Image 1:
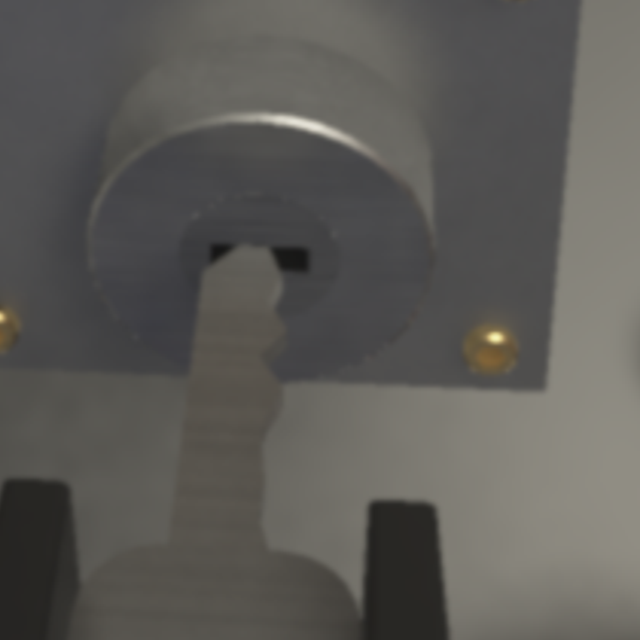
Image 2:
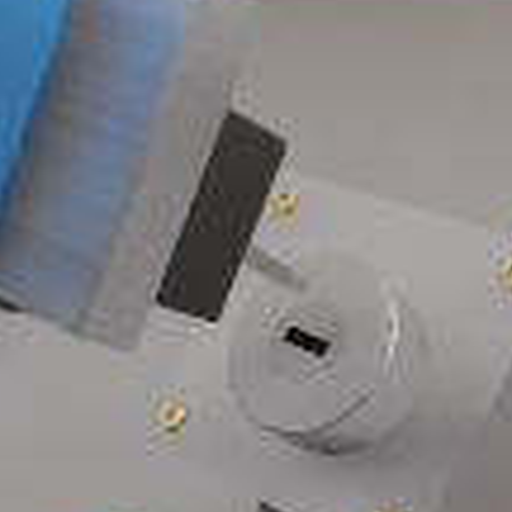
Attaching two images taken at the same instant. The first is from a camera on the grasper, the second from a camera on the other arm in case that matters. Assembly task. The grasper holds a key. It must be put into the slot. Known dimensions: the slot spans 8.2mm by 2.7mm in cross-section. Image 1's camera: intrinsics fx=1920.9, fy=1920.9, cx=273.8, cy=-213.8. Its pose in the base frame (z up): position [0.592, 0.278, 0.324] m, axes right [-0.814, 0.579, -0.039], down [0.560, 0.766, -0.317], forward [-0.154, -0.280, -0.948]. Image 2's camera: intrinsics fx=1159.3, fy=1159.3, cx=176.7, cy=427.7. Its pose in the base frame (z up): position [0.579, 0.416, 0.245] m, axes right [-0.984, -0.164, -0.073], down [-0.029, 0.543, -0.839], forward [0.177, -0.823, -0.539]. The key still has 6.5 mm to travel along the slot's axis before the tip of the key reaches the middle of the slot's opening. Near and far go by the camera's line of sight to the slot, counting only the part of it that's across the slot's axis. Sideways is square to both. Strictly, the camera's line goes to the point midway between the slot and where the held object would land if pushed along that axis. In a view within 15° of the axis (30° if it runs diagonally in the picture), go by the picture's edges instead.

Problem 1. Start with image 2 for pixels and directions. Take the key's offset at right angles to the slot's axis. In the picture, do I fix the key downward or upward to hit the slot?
Fix it downward in the picture.

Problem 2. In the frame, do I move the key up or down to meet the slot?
down

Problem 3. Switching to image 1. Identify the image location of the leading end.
[253, 255]

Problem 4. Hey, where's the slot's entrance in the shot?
[259, 257]

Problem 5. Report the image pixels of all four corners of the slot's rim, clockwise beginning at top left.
[209, 243], [309, 247], [308, 272], [210, 268]

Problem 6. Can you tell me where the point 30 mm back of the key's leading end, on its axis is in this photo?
[221, 583]

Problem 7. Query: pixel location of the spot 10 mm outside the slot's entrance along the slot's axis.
[251, 344]

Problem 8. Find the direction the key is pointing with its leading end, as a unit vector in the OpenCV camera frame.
[0.06, -0.50, 0.86]

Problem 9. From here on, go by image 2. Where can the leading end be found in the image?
[303, 289]

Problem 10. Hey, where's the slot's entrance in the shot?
[306, 341]

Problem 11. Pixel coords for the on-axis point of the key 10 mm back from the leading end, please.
[266, 265]

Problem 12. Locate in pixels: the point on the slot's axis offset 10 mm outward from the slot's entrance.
[272, 317]

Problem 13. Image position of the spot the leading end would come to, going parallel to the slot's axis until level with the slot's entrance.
[325, 305]

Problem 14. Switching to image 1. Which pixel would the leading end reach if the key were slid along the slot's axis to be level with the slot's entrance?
[259, 200]
